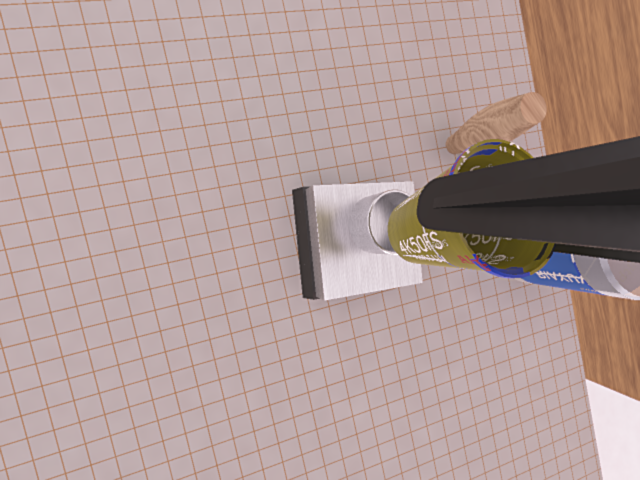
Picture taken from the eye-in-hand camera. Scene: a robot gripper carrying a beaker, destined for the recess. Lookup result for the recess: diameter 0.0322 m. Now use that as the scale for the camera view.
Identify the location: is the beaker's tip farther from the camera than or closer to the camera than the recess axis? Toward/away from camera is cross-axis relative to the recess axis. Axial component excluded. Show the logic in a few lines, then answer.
Tip at (415, 231), recess at (396, 222)
Gap along the axis ≈ 20.5 mm
Pushed straight in, it lands at (390, 233)
Its miss has a component of 6.6 px closer to the camera
Scale that way ≈ 1.62 px/mm
Offset = 6.6 / 1.62 = 4.1 mm
Answer: closer
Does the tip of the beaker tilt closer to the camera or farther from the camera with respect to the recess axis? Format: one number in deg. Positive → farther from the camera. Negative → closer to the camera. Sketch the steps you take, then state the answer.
If it were straight, the beaker would be seen about 38° from end-on
It's seen about 37° from end-on
Its tail end leans 38 - 37 = 1° closer to the camera, so its tip points farther from the camera
Answer: +1
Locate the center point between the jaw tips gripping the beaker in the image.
(472, 216)
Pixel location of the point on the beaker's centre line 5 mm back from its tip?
(422, 229)
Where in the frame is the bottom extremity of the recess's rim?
(399, 252)
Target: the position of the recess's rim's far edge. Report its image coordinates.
(421, 220)
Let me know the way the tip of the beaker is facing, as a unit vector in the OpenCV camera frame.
[-0.31, 0.14, 0.94]
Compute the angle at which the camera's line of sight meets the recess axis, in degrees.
34
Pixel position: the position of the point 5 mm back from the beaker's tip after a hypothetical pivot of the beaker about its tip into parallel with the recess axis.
(422, 231)
